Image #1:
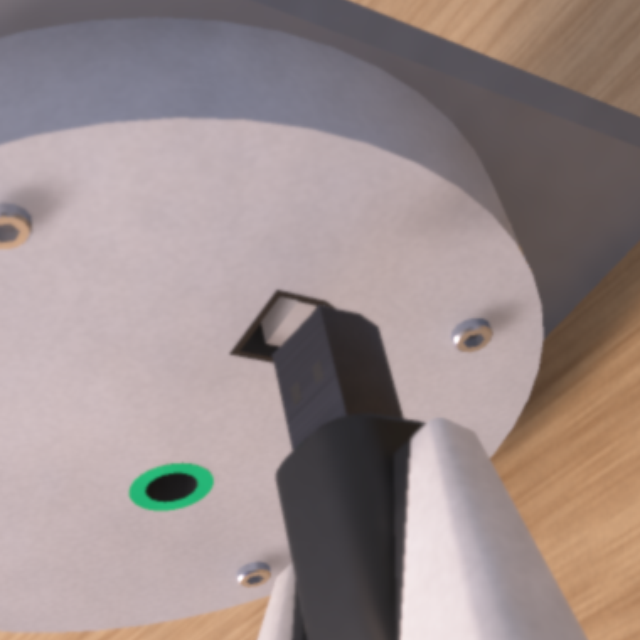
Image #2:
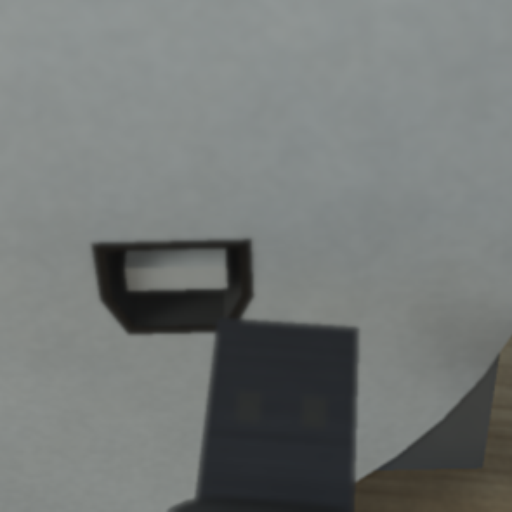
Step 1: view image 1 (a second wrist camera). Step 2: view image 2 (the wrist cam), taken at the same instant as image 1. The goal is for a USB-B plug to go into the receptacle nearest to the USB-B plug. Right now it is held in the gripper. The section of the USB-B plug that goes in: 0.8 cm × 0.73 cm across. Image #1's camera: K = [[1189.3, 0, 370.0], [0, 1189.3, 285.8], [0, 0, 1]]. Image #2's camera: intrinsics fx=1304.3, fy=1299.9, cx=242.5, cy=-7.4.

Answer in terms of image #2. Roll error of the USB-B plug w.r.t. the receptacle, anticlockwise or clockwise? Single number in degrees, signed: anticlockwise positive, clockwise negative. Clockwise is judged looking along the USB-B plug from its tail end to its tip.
-1.1
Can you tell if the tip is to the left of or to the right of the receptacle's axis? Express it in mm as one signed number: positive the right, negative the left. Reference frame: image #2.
6.8
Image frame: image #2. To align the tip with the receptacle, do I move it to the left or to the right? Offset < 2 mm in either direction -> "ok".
left
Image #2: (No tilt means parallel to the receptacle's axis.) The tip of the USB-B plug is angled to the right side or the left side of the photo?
It is angled to the right side.
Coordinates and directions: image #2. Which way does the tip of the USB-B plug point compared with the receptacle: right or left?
Right
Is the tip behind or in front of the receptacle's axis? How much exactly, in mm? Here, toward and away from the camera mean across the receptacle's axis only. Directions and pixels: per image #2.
in front, 2.0 mm
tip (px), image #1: [328, 334]
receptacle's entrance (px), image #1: [292, 331]
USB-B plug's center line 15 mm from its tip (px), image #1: [364, 483]
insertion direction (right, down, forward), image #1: [-0.24, -0.73, 0.64]
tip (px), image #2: [287, 356]
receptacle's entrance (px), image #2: [176, 288]
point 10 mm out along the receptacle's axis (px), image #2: [169, 427]
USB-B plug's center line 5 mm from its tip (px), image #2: [281, 434]
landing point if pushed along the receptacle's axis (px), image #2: [284, 268]
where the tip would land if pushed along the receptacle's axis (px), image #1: [313, 281]
